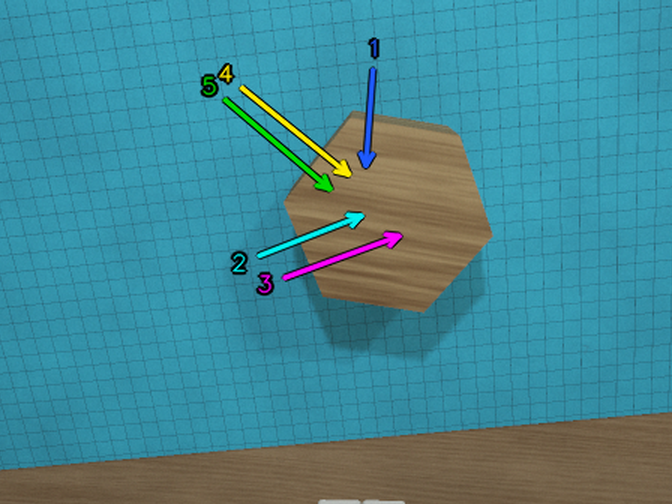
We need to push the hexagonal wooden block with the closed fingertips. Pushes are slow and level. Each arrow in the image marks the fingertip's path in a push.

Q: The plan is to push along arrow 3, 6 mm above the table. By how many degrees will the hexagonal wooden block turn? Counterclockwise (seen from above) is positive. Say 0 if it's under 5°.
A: 30
